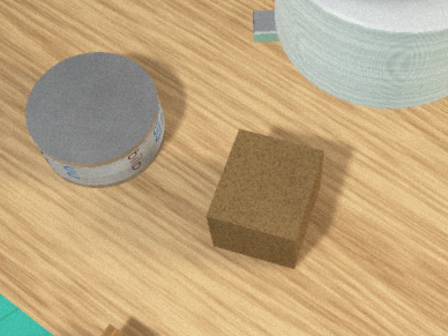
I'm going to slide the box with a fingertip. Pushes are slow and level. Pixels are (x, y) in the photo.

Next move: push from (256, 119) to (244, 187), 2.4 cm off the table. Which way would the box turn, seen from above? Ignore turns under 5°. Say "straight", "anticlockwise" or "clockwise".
anticlockwise
